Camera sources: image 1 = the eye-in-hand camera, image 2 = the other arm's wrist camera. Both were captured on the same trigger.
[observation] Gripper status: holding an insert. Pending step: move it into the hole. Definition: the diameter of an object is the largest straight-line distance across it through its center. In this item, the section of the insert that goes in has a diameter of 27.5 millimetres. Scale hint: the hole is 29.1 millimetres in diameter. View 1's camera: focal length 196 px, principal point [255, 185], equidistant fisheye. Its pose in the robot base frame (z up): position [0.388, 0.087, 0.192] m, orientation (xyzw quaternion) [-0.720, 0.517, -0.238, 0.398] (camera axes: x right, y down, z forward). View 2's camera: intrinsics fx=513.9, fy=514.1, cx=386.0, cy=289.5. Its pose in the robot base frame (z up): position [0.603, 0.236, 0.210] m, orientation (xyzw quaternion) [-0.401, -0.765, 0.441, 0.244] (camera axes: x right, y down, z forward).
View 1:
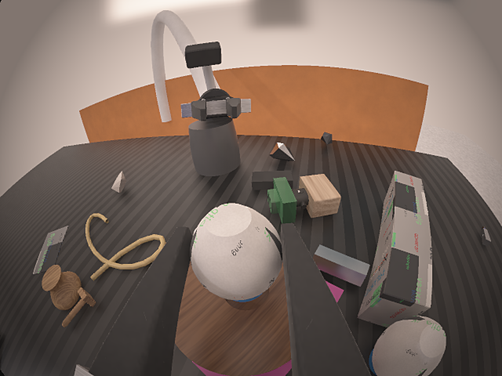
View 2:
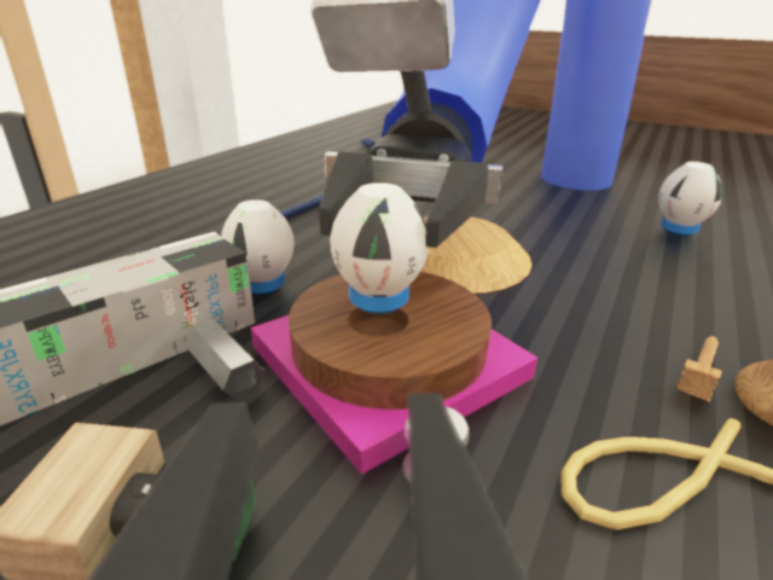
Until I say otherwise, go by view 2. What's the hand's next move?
It's lined up and straight, so guide it straight in.
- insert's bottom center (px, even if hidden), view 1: [244, 283]
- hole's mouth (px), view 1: [245, 289]
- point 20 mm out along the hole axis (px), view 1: [241, 274]
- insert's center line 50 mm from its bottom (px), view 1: [230, 228]
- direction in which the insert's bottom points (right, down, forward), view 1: [0.07, 0.81, 0.58]
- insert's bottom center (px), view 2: [378, 305]
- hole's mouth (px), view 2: [378, 319]
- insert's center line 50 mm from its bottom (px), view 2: [380, 203]
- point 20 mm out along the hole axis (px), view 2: [378, 282]
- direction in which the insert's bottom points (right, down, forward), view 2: [-0.02, 0.87, 0.49]
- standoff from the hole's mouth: 7.9 mm
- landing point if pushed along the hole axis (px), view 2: [378, 319]
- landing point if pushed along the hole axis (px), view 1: [245, 289]
